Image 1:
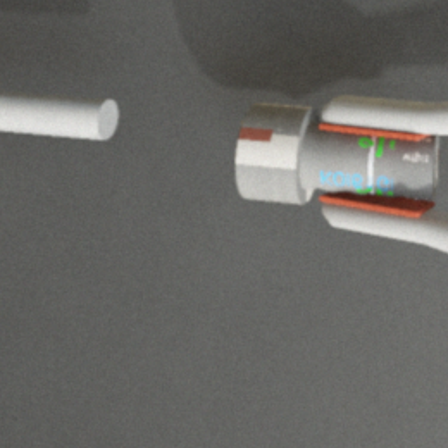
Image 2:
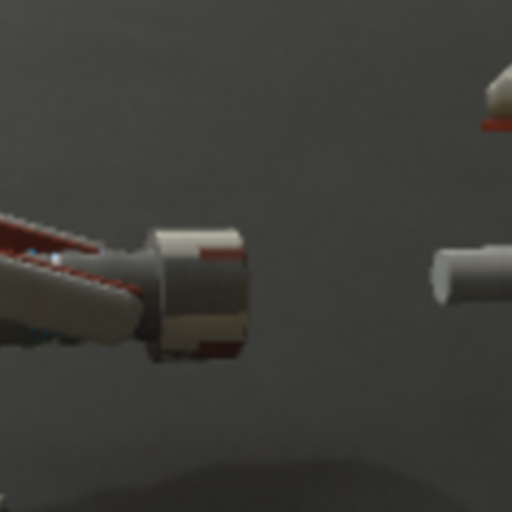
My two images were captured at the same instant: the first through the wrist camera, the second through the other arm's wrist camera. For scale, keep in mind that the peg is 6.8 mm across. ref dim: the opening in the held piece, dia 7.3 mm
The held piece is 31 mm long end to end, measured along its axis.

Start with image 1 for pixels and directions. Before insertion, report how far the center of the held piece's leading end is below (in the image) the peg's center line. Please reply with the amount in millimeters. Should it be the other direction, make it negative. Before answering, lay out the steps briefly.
Leading end at [251, 149], peg at [107, 119]
Gap along the axis ≈ 24.9 mm
Pushed straight on, it lands at [115, 137]
Its miss has a component of 17.5 px toward the bottom of the picture
Scale that way ≈ 5.95 px/mm
Offset = 17.5 / 5.95 = 2.9 mm
Answer: 2.9
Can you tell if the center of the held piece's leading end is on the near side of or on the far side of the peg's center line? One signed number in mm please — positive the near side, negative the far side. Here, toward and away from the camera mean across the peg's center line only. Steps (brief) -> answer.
Image 1: leading end at [251, 149], peg at [107, 119]
Image 2: leading end at [236, 293], peg at [441, 276]
Let g be the gap along the axis, d the offset away from image 1's camera, and s the offset downward in image 1
s ≈ 2.9 mm
In image 1 it looks 23.5 mm out along the axis: 0.88 g + 0.48 d - 0.01 s = 23.5
In image 2 it looks 1.3 mm across the axis (down is positive): 0.83 d - 0.55 s = 1.3
Solving: g = 24.8 mm, d = 3.5 mm
Answer: -3.5
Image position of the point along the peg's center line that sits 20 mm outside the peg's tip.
[218, 128]
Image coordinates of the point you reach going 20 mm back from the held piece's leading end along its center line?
[368, 160]
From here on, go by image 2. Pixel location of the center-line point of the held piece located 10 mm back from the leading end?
[152, 295]
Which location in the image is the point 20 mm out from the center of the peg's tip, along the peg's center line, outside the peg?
[284, 281]
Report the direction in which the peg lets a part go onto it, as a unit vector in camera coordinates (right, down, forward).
[0.91, 0.01, 0.41]
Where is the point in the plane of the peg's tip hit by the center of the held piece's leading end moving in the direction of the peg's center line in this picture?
[429, 287]
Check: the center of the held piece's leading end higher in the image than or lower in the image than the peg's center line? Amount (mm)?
lower, 1.3 mm
